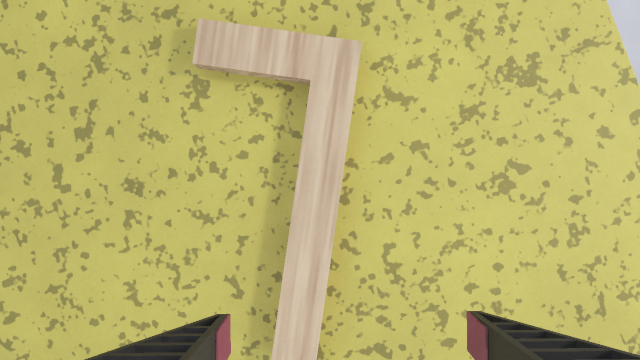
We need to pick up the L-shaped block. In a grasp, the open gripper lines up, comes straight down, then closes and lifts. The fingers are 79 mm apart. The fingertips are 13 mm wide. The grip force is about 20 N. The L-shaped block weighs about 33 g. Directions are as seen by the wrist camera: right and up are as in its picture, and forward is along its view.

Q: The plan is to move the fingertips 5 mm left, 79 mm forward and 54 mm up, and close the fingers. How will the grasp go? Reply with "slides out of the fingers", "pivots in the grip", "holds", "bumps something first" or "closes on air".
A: holds
